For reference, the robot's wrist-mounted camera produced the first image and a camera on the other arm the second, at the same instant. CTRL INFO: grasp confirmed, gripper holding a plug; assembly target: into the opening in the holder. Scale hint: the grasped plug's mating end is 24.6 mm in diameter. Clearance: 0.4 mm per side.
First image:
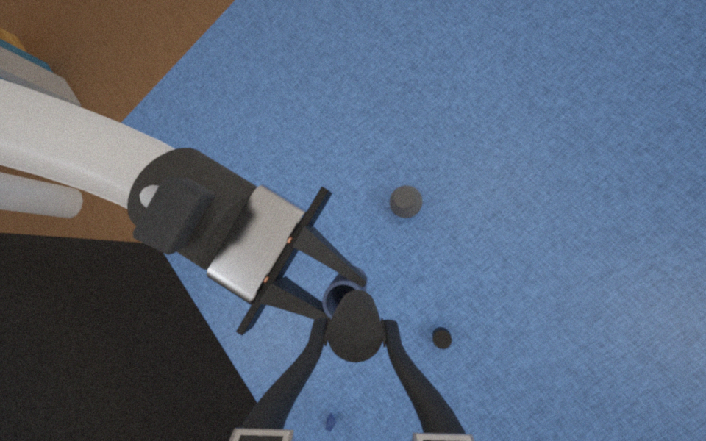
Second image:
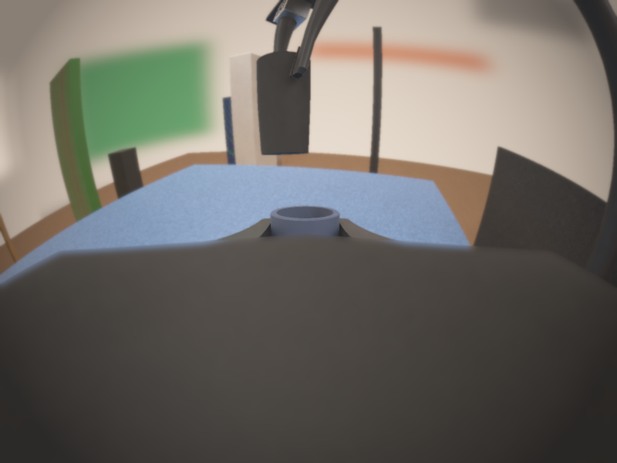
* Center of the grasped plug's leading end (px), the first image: [357, 307]
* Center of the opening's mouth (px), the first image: [343, 302]
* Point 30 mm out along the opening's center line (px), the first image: [338, 315]
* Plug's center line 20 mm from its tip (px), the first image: [356, 317]
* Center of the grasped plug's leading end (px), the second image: [284, 153]
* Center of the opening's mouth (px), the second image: [305, 211]
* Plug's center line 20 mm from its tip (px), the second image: [284, 111]
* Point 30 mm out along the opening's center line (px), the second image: [305, 143]
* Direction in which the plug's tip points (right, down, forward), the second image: [0.02, 0.97, 0.25]
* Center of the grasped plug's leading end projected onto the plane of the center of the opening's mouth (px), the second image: [285, 208]
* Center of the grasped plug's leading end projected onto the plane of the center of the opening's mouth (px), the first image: [359, 297]
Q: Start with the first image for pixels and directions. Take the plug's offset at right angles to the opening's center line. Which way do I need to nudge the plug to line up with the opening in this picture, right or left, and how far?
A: Left, 11.5 mm
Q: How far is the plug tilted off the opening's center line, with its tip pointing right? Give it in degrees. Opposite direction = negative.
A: -1
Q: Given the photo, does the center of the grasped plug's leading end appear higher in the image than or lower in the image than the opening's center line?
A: Higher
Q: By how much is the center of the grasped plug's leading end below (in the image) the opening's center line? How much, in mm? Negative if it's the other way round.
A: -3.9
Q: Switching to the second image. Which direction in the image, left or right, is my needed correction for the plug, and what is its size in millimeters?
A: Right, 8.9 mm
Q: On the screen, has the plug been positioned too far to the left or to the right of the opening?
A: It has been positioned too far to the left.
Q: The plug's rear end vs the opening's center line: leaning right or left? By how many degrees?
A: 1 degree left
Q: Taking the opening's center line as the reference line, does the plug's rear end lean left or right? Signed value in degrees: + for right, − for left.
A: -1
